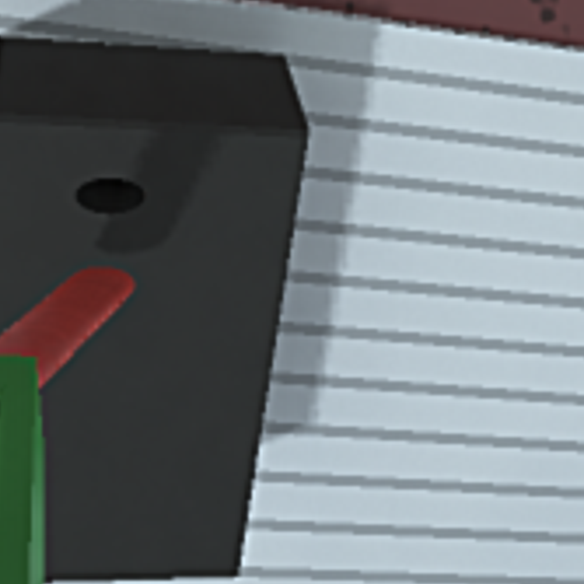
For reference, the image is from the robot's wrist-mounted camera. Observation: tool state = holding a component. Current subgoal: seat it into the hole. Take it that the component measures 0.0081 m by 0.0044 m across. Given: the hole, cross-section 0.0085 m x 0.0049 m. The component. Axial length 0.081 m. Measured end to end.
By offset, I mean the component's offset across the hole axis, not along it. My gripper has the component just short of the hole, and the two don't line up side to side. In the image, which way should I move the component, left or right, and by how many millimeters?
Right, 1.4 mm

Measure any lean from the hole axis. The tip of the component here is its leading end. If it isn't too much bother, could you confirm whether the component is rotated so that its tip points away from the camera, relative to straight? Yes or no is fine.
Yes

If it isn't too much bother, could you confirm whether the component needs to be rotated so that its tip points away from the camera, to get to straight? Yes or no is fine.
No

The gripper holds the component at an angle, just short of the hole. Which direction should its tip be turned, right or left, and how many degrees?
Left, 14 degrees

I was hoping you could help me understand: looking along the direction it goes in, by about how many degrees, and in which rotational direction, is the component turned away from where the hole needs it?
8° counterclockwise

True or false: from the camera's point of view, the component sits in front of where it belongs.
False

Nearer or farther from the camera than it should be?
farther
